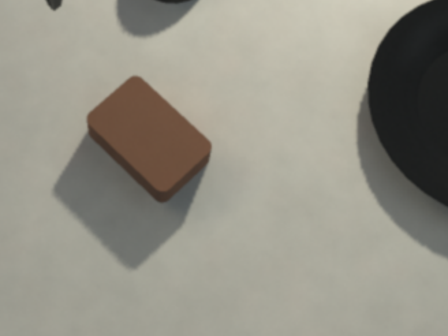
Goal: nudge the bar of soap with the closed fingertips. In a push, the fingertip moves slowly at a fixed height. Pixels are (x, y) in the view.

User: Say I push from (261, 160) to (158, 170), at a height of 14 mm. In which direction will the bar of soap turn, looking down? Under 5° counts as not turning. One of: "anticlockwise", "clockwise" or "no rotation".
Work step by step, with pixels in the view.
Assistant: In the view, it goes mostly left.
The center of mass is at (148, 138).
The push's line passes below the center of mass.
Pushing left, below the center of mass, turns it clockwise.
Answer: clockwise
